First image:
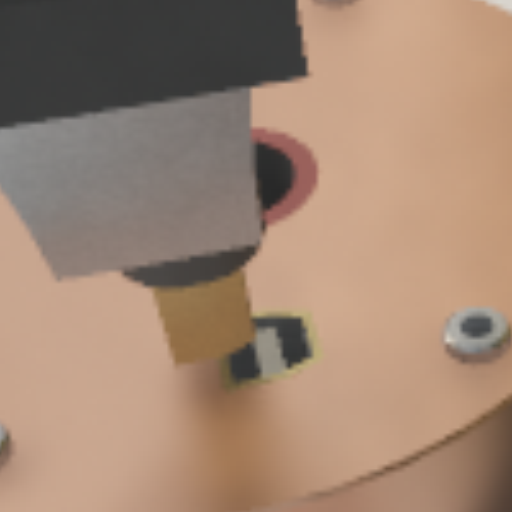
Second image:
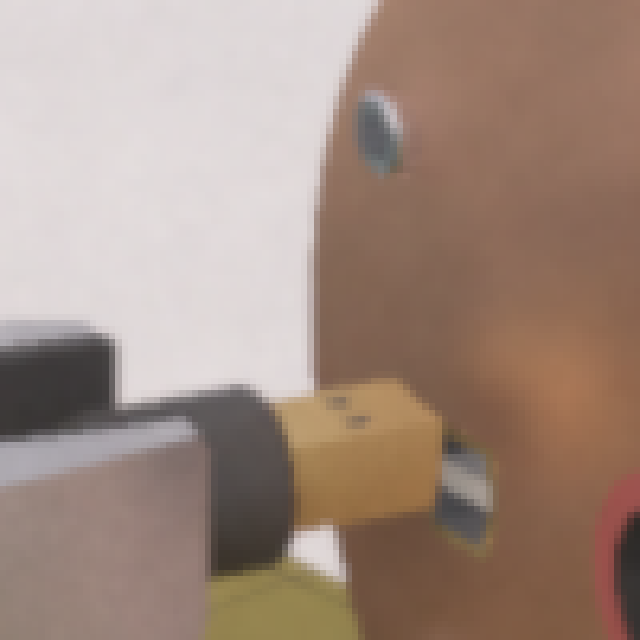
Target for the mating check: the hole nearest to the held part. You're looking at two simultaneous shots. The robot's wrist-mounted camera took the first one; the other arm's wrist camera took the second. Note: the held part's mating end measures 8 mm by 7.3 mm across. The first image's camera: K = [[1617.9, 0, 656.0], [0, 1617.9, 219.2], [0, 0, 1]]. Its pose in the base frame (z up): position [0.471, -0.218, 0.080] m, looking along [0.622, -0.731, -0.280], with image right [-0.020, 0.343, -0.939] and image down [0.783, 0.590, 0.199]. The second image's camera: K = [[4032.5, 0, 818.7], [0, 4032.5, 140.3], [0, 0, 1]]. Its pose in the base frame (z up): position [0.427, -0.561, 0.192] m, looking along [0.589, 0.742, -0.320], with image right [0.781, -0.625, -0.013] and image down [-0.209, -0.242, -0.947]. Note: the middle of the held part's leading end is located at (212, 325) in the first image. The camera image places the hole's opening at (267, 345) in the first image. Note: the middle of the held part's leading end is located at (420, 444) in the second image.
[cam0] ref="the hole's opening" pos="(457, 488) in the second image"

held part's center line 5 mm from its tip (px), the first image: (202, 290)
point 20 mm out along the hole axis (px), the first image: (237, 172)
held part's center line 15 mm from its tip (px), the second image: (224, 482)
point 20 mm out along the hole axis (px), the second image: (218, 562)
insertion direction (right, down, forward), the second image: [0.78, -0.21, 0.59]
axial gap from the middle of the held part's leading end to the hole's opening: 3.3 mm
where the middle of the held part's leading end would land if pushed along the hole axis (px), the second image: (458, 433)
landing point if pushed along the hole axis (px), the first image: (217, 352)
